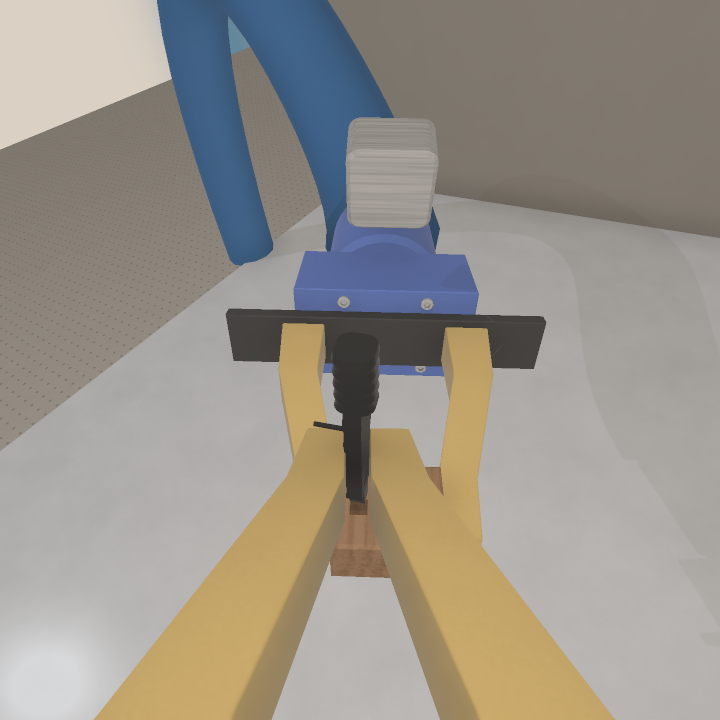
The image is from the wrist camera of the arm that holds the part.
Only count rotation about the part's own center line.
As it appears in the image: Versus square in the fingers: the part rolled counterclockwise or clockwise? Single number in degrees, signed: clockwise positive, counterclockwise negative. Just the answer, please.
13
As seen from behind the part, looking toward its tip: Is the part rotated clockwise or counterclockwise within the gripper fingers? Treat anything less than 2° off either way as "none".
Clockwise
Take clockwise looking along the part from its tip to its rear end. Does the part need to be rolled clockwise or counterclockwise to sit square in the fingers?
Clockwise
